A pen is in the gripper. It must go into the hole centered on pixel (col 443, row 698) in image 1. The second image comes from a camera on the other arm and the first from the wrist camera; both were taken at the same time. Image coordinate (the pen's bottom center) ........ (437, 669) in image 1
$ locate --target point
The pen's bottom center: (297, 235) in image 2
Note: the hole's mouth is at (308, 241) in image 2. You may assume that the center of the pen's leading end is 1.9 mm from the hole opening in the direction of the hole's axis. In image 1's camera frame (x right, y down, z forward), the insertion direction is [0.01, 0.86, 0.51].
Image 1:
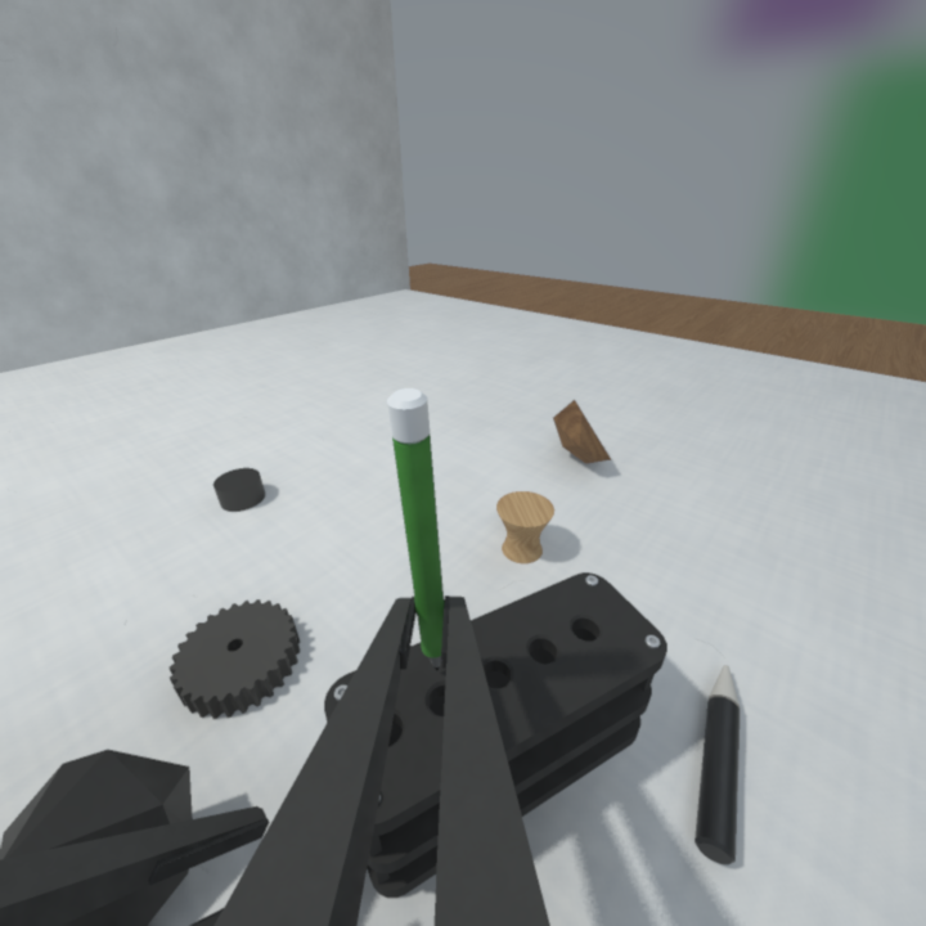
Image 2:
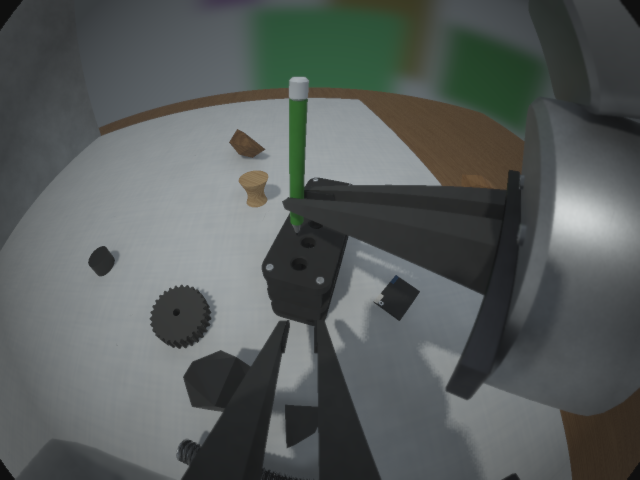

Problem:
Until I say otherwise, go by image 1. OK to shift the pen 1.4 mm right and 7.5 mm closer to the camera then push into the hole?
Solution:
Not yet. Swing the pen's top 3° farther from the camera, pivoting on its bottom. Then make that move, and push it straight in.
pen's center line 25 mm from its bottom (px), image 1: (431, 615)
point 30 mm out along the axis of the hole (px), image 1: (439, 627)
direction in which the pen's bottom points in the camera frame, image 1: [0.02, 0.83, 0.56]
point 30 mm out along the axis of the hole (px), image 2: (308, 200)
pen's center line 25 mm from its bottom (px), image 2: (296, 202)
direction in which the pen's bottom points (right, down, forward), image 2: [-0.07, 0.63, 0.77]
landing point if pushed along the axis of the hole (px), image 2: (297, 237)
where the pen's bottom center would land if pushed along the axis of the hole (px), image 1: (437, 673)

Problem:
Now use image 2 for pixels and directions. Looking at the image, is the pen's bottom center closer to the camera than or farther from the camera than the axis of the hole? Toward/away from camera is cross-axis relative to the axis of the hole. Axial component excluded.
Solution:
farther

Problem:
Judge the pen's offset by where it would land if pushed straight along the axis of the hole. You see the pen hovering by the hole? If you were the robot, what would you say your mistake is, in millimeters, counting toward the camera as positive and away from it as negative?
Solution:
-3.7 mm

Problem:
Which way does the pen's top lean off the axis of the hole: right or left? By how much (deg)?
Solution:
1° right
